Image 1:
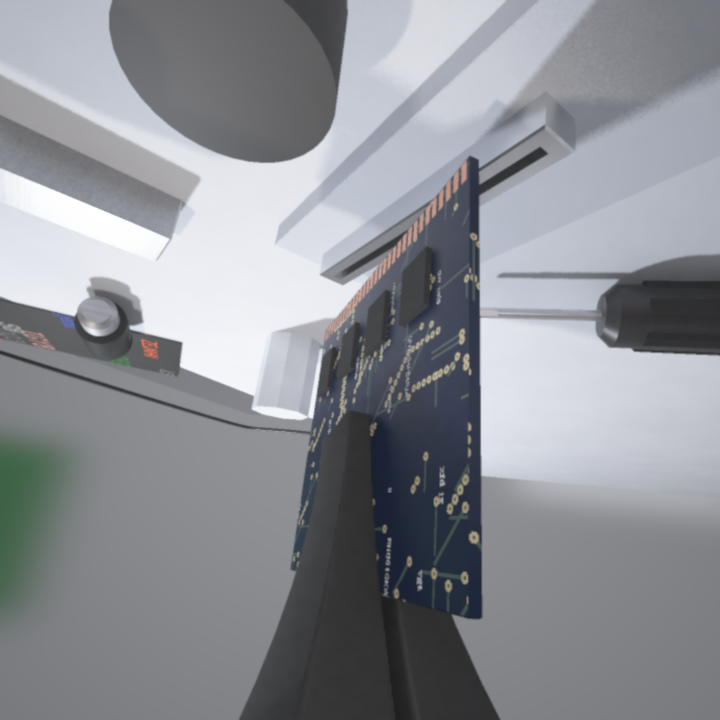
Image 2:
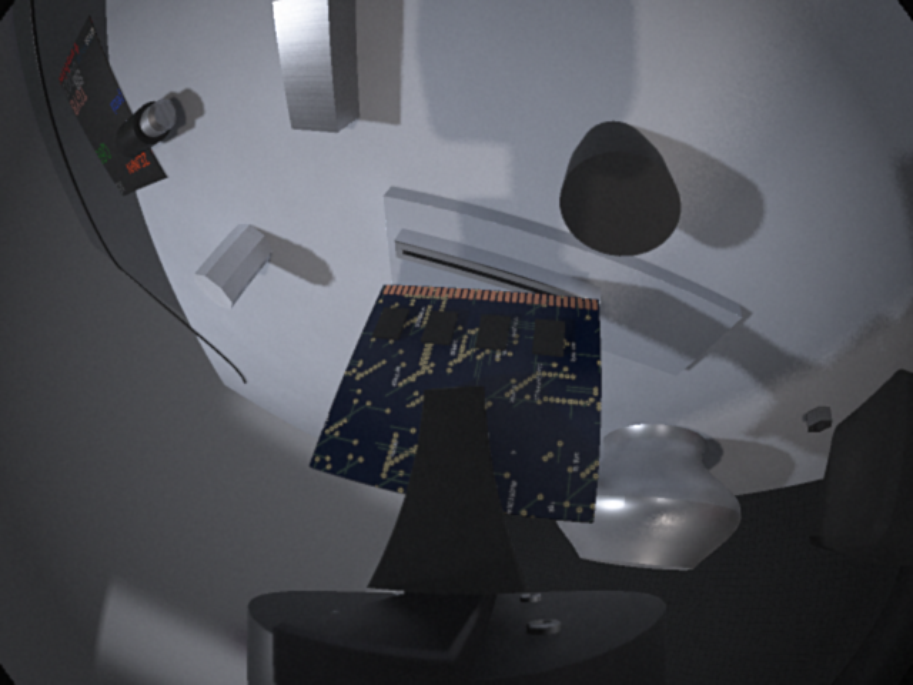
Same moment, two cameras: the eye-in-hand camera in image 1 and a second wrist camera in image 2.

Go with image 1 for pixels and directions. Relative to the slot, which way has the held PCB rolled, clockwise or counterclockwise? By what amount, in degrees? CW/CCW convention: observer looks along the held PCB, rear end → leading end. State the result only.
counterclockwise, 13°
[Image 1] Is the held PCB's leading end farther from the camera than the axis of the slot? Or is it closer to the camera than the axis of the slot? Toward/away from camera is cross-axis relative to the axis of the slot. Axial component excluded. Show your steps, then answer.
Image 1: leading end at (379, 269), slot at (413, 230)
Image 2: leading end at (486, 291), slot at (493, 277)
Let g be the gap along the axis, d the offset away from image 1's camera, and s the offset to the right in image 1
s ≈ -6.0 mm
In image 1 it looks 8.0 mm out along the axis: 0.83 g + 0.56 d + 0.02 s = 8.0
In image 2 it looks -0.7 mm across the axis (right is positive): -0.77 d + 0.64 s = -0.7
Solving: g = 12.5 mm, d = -4.1 mm
Answer: closer
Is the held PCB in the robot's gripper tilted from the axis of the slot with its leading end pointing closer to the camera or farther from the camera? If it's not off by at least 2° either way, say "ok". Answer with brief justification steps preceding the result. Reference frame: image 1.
If it were straight, the held PCB would be seen about 61° from end-on
It's seen about 55° from end-on
Its rear end leans 61 - 55 = 6° closer to the camera, so its leading end points farther from the camera
Answer: farther
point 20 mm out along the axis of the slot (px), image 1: (404, 313)
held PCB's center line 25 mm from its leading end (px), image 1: (368, 384)
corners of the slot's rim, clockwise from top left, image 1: (334, 275), (537, 147), (546, 155), (341, 279)
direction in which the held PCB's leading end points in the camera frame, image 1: [0.10, -0.91, 0.40]
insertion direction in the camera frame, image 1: [0.13, -0.94, 0.30]
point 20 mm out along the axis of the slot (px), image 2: (476, 325)
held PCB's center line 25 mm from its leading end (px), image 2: (469, 366)
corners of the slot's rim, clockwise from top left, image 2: (403, 249), (587, 305), (585, 309), (403, 254)
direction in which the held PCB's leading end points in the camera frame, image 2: [0.21, -0.81, 0.54]
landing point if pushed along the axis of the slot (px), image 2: (497, 261)
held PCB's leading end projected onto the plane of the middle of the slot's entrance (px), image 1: (387, 216)
